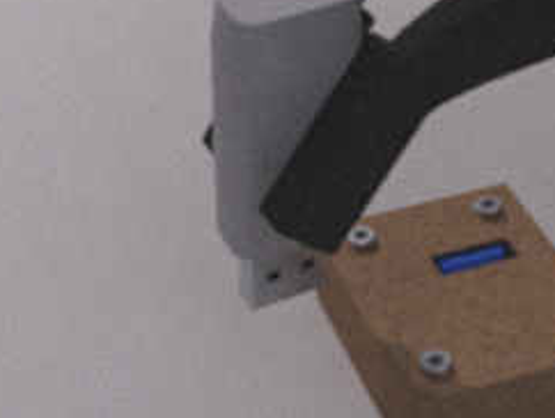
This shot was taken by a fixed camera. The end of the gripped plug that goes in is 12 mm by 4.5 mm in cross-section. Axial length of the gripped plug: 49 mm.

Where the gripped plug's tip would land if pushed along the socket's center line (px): [283, 297]

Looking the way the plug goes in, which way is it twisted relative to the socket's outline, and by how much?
Counterclockwise, 8.3°

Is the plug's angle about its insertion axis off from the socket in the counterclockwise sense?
Yes.
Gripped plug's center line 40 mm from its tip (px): [286, 52]
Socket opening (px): [474, 256]

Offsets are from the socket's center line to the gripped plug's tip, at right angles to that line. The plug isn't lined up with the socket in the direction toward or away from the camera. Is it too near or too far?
Too near

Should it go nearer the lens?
No
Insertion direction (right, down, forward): [0.06, 0.71, 0.70]
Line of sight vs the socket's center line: 51.3°

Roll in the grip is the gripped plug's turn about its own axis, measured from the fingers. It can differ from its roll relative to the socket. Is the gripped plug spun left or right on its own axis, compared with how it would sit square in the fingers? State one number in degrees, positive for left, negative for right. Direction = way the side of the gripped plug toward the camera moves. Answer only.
-2.2
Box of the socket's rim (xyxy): [428, 237, 520, 276]

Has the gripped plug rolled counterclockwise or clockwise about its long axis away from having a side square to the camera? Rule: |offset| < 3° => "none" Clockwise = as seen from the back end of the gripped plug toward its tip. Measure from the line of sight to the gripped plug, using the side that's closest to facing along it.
Counterclockwise
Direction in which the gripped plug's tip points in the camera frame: [0.00, 0.66, 0.75]
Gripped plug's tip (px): [283, 289]

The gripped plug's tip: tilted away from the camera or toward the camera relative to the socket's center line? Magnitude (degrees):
Away, 4.1°

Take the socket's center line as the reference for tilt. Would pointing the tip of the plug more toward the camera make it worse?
No
